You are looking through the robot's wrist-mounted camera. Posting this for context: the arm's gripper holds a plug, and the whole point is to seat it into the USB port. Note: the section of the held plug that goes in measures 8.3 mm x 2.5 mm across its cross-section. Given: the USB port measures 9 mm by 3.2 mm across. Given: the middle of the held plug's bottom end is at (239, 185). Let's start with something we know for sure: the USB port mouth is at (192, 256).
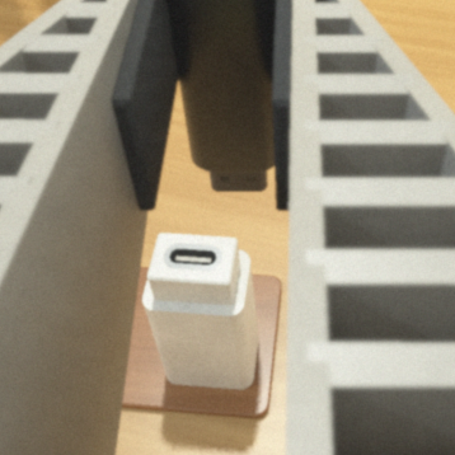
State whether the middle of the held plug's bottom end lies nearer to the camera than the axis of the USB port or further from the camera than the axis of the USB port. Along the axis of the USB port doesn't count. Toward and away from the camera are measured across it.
nearer
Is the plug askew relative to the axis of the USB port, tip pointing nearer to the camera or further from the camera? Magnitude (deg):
further, 1°
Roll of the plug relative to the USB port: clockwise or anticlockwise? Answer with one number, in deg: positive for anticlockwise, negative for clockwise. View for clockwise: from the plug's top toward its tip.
+5
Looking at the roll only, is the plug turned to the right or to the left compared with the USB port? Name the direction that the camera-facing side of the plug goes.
right
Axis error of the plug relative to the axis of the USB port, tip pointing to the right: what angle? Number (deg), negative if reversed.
-1
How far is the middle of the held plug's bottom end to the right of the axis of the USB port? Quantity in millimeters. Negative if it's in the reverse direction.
+9.3
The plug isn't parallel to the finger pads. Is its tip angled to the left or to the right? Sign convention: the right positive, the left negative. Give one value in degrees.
0
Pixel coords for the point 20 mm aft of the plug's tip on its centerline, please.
(231, 92)
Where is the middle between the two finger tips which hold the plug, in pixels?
(226, 11)
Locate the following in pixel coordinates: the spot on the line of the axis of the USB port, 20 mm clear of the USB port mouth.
(179, 193)
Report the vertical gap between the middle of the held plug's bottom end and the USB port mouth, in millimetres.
35.0 mm
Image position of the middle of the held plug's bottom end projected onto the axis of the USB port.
(167, 135)
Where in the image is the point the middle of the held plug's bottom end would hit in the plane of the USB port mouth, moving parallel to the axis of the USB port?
(253, 305)
